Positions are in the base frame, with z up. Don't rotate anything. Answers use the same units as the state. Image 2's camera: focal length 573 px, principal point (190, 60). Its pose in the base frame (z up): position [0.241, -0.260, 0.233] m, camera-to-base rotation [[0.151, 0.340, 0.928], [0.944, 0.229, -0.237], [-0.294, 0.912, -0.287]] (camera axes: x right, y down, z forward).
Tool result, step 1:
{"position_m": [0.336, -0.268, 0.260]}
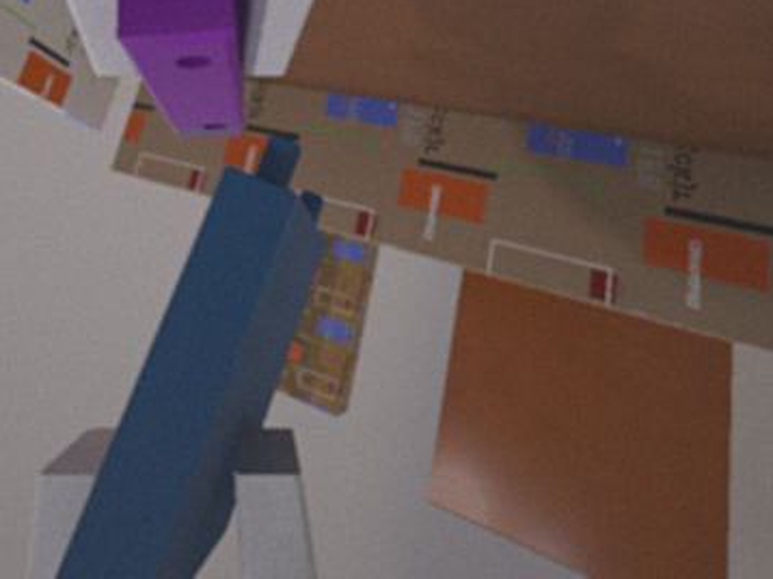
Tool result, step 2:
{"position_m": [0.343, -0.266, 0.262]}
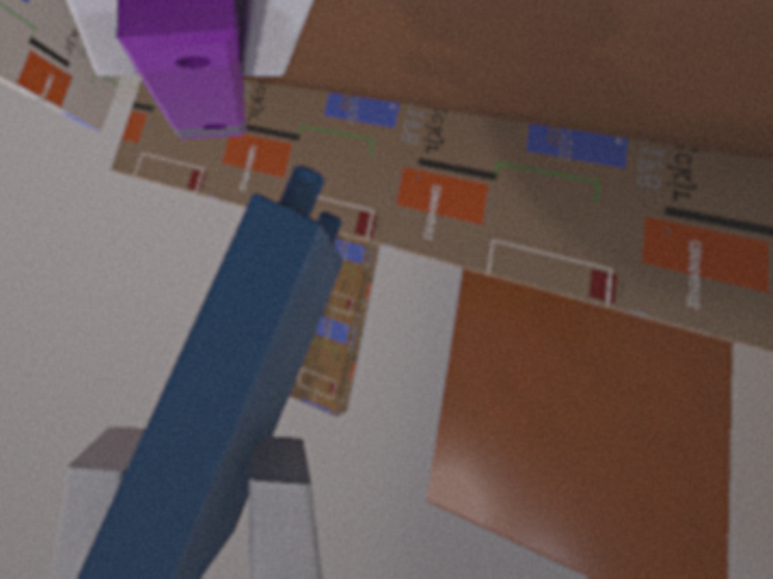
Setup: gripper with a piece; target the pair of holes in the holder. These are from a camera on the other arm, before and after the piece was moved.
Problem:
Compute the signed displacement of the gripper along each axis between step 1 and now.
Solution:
[0.007, 0.002, 0.002]

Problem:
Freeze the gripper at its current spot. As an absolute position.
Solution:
[0.343, -0.266, 0.262]
